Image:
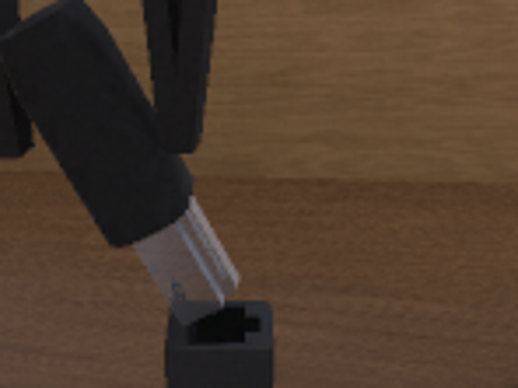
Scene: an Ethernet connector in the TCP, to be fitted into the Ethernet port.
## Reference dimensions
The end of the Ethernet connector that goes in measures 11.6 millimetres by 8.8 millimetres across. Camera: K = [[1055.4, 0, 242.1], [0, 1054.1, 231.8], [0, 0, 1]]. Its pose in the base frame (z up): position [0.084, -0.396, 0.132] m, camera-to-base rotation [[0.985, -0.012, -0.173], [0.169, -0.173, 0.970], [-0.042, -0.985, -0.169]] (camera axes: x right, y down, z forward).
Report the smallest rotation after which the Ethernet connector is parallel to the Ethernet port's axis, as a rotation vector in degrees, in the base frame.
[-5, 27, 5]
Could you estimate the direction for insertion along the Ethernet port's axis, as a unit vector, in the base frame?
[-0.07, 0.19, -0.98]
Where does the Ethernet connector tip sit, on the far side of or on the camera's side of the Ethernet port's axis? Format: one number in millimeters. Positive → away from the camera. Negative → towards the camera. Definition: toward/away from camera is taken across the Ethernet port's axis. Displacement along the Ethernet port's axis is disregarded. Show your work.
Tip at (205, 300), Ethernet port at (220, 323)
Gap along the axis ≈ 2.2 mm
Pushed straight in, it lands at (205, 313)
Its miss has a component of 10.2 px away from the camera
Scale that way ≈ 3.04 px/mm
Offset = 10.2 / 3.04 = 3.4 mm
Final answer: 3.4
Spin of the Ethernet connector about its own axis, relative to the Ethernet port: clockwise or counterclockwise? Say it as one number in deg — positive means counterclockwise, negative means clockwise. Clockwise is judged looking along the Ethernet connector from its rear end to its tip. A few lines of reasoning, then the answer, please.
Across its tip, its midline runs from (178, 312) to (232, 287)
Matched to the Ethernet port, that would run from (178, 313) to (232, 287)
So it's rolled about 1° clockwise
Final answer: -1
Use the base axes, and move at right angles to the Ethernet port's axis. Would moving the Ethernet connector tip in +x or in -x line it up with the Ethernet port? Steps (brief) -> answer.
Move right ≈ 2.0 mm, along [0.98, 0.20, -0.04]
Move away from the camera ≈ -3.3 mm, along [-0.19, 0.96, 0.20]
x: 2.0 × 0.98 + -3.3 × -0.19 = 2.6 mm
Final answer: +x
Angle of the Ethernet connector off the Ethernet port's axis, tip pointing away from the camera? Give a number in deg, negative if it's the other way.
0
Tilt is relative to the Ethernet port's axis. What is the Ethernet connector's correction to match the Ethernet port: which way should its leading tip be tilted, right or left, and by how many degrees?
Left, 28 degrees
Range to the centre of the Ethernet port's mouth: 15.0 cm
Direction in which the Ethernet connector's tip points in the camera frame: [0.46, 0.82, 0.33]
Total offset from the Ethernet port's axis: 3.9 mm
